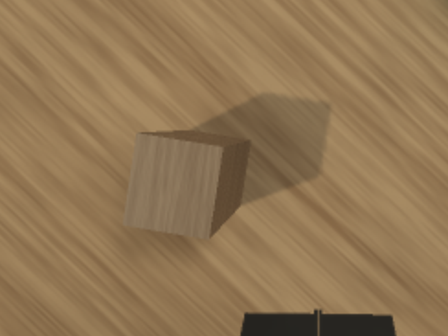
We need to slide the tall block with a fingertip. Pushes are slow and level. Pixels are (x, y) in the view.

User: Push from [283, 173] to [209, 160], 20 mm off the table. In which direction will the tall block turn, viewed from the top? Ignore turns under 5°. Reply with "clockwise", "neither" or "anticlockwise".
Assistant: anticlockwise

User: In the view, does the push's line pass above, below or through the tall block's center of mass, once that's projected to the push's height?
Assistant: Above it

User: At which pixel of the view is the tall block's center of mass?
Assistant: [197, 175]
